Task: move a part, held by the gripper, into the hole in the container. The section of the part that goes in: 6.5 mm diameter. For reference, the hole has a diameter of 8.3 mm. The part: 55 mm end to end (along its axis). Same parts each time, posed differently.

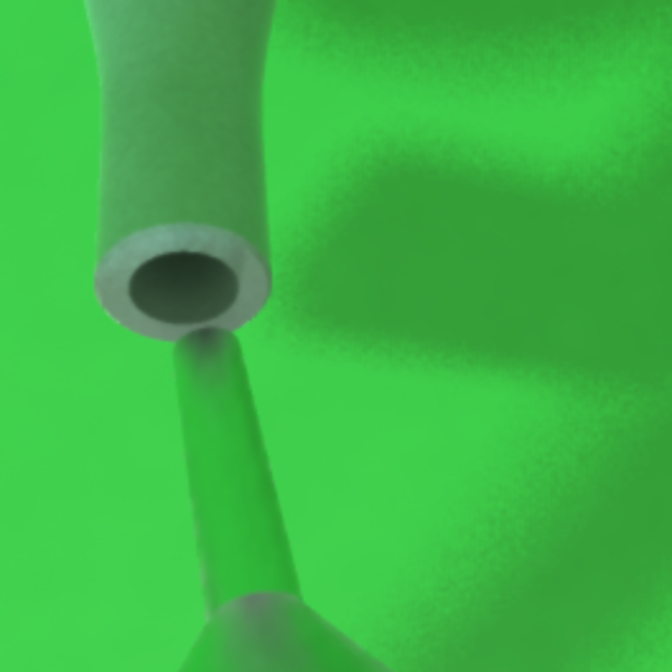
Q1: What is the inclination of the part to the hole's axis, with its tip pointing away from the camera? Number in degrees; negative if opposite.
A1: 2
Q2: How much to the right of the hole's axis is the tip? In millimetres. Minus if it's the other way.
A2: 1.6
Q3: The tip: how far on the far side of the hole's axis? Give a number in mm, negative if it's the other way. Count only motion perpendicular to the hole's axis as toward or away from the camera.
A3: 3.9
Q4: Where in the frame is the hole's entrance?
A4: (183, 288)
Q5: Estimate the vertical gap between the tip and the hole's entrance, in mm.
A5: 2.8

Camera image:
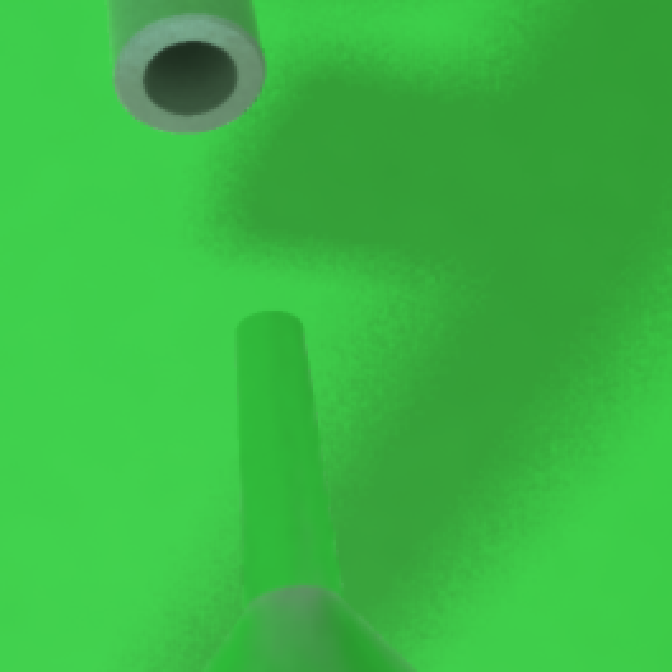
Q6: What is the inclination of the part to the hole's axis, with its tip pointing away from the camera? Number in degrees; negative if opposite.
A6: -2
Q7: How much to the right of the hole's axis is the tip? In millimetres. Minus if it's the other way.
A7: 3.0
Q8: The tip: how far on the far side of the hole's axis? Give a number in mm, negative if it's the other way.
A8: 2.1
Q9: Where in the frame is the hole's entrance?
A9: (190, 78)
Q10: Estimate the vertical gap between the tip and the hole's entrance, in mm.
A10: 28.6

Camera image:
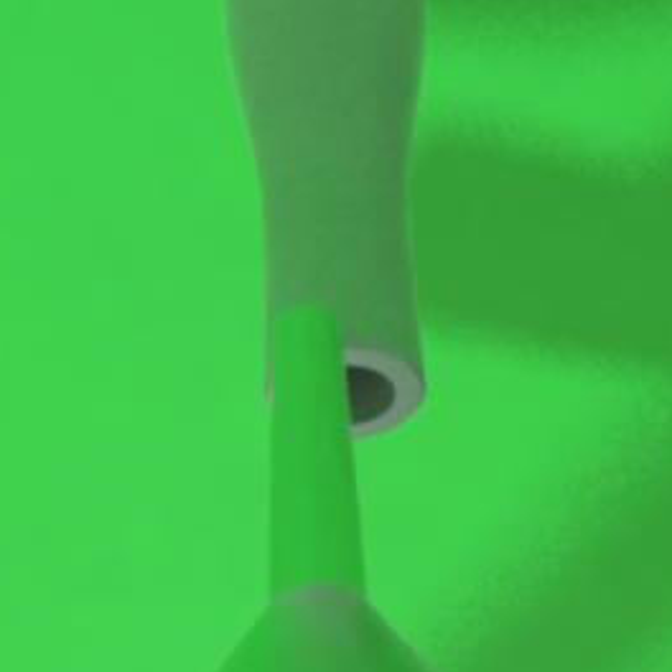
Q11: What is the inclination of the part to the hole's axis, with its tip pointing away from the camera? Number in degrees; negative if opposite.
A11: 0
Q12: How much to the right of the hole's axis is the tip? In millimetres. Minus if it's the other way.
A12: -2.8
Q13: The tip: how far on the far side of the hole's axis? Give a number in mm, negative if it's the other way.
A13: -11.7
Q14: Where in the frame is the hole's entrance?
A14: (345, 396)
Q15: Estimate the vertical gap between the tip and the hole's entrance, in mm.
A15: 1.9
